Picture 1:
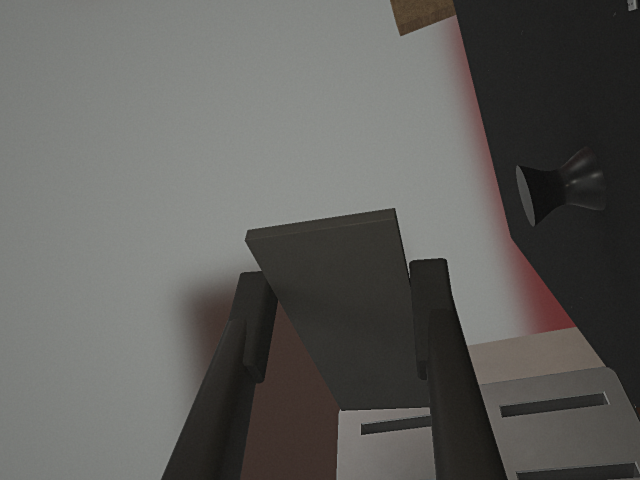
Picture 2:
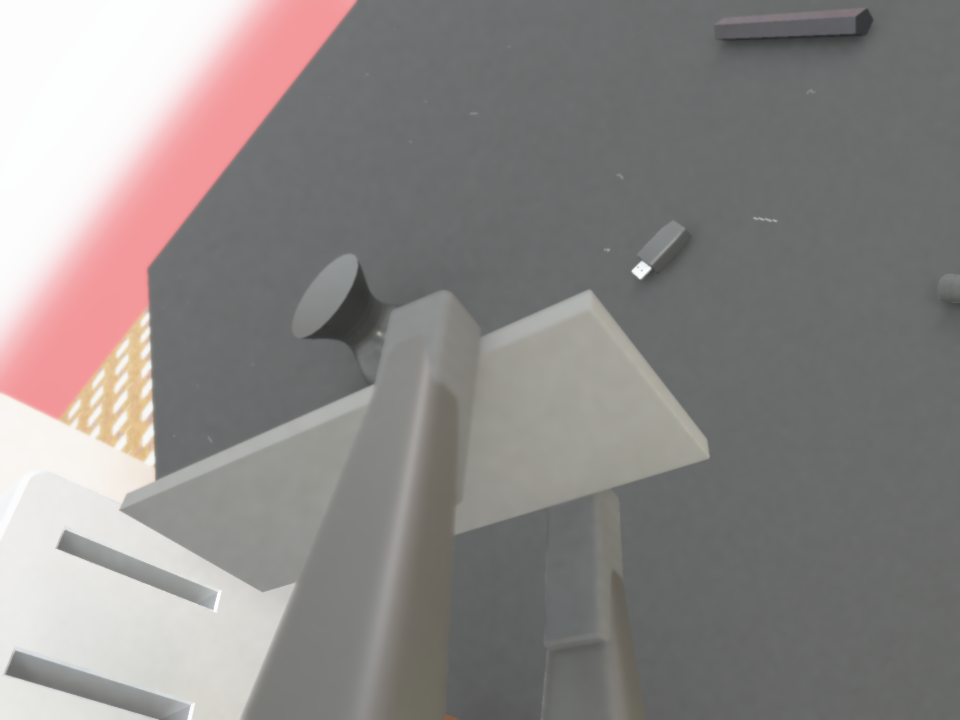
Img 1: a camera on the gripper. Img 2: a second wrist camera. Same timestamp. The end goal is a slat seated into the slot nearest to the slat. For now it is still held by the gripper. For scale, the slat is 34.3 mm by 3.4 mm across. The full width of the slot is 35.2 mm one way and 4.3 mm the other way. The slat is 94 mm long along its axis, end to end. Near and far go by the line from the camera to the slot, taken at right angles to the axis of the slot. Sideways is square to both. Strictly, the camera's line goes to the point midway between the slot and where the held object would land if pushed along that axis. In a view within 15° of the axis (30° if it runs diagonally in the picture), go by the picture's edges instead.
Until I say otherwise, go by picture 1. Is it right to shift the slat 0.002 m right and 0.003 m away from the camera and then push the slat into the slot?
Not yet. Tilt the slat's tail end 4 degrees left and 8 degrees away from the camera, pivoting on its tip. Roll it 2 degrees counterclockwise, as seen from its tail end. Then make that move, and guide it straight in.
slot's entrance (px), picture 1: (403, 423)
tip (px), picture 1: (387, 404)
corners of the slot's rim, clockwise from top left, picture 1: (361, 424), (447, 412), (448, 423), (362, 434)
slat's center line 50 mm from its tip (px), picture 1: (359, 331)
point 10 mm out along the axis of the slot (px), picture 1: (396, 411)
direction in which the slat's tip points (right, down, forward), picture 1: [0.27, 0.67, 0.69]
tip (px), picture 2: (197, 546)
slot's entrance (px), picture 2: (144, 571)
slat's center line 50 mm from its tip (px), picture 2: (399, 473)
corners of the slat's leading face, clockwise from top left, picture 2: (125, 493), (266, 576), (261, 592), (118, 510)
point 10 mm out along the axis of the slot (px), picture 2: (170, 553)
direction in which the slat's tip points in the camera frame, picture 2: [-0.81, 0.34, 0.47]
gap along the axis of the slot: 0.022 m
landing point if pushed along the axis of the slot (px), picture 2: (137, 585)
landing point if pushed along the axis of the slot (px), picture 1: (403, 431)
